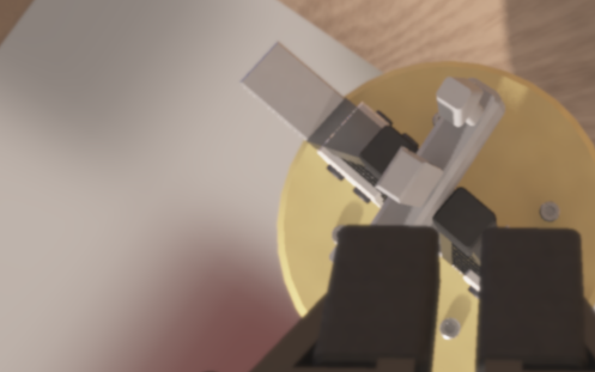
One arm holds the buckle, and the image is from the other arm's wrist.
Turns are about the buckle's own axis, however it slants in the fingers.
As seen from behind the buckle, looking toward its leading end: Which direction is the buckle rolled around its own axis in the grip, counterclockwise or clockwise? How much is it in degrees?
Clockwise, 7°

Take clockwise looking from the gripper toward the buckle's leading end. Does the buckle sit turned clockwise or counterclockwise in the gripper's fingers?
Clockwise

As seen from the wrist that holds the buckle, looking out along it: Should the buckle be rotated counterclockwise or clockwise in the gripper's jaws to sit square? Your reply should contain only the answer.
Counterclockwise
